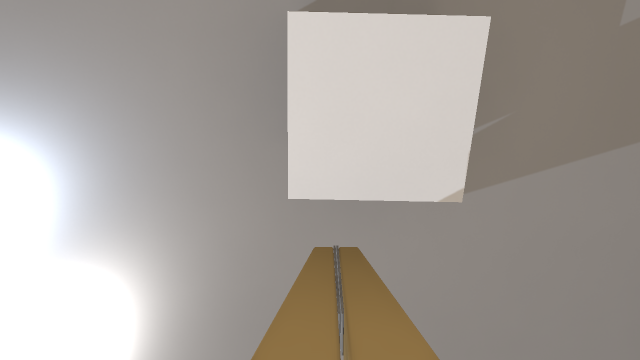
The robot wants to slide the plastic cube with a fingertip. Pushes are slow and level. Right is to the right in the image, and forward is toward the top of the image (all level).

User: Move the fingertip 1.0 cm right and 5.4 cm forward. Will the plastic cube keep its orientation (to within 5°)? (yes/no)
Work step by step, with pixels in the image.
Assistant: The push goes from (335, 263) to (375, 95).
In the image, it goes mostly up.
The center of mass is at (371, 97). Projected to the push's height, it's at (373, 101).
The push's line passes through the center of mass.
Pushing up, through the center of mass, slides it with almost no turn.
Answer: yes
